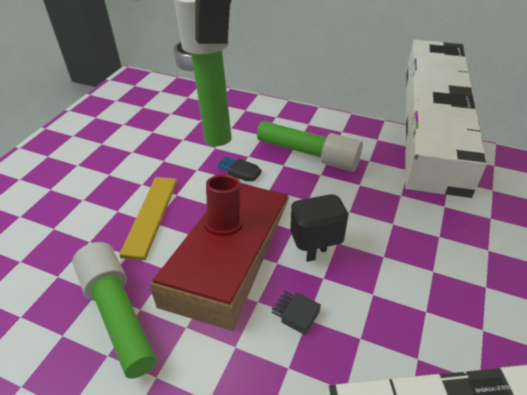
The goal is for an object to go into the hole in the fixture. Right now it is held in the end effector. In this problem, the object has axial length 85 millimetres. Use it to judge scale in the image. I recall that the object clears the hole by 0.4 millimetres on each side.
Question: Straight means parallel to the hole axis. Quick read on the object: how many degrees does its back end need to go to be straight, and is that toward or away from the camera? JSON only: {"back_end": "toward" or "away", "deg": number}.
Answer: {"back_end": "away", "deg": 5}

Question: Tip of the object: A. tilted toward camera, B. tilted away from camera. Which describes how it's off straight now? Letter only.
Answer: B

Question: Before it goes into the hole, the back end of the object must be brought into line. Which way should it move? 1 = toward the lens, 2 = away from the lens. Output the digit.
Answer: 2

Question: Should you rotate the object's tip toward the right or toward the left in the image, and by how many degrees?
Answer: Toward the left, 6°

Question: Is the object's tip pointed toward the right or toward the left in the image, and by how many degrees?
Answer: Toward the right, 6°

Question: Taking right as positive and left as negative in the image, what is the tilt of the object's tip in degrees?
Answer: 6°

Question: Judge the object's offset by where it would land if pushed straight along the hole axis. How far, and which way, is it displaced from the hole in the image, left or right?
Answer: 2.9 mm left

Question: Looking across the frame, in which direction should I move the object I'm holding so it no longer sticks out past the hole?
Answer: To the right.

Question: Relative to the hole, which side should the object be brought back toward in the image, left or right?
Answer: Right

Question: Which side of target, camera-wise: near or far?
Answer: Far.

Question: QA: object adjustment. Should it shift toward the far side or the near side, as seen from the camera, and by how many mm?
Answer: Near side, 13.0 mm
